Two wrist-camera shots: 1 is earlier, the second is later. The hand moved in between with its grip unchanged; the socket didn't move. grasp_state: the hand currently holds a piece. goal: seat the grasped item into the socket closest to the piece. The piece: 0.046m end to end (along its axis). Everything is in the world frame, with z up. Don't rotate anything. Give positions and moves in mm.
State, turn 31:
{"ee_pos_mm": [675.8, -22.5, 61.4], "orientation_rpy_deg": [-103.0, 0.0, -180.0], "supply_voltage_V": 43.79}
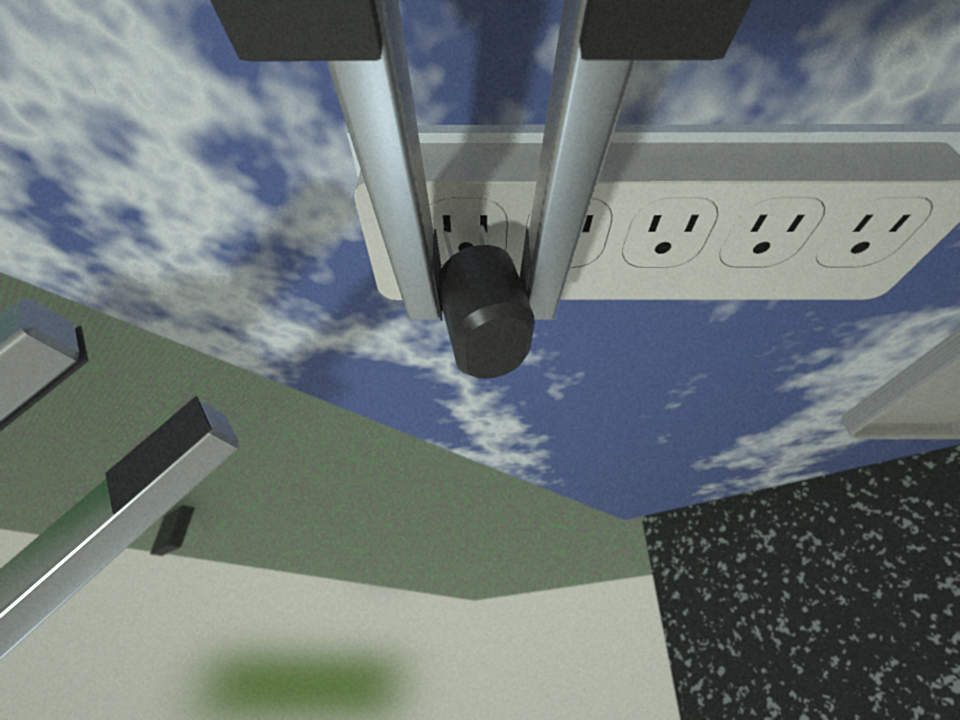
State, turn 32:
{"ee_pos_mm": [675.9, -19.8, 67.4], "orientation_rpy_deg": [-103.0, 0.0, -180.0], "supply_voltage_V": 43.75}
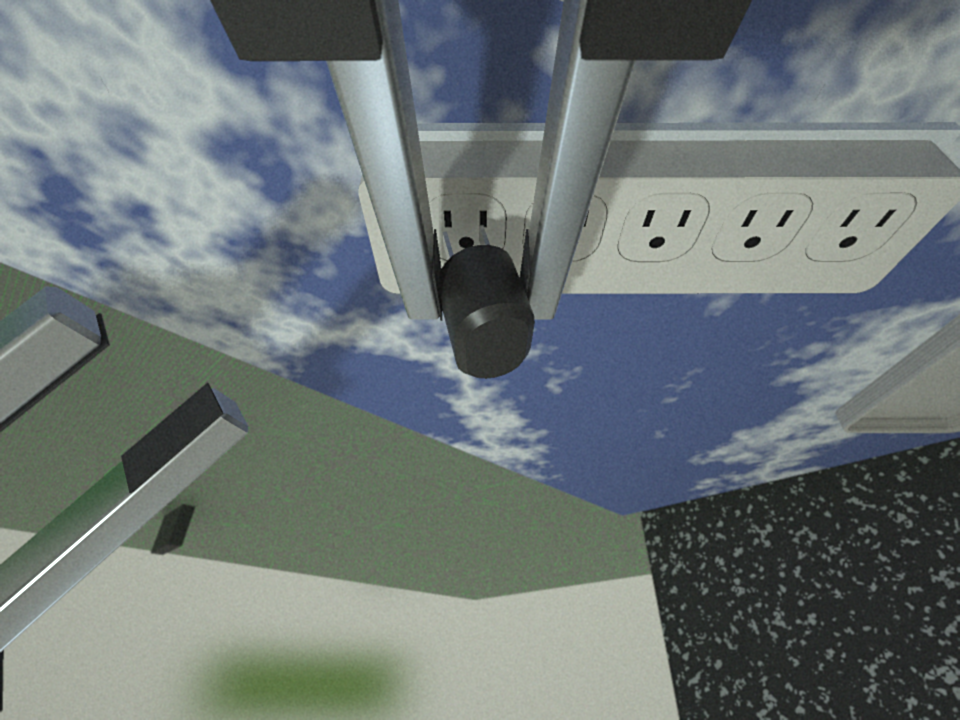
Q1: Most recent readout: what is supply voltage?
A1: 43.75 V
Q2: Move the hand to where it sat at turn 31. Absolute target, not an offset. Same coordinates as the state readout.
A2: [675.8, -22.5, 61.4]
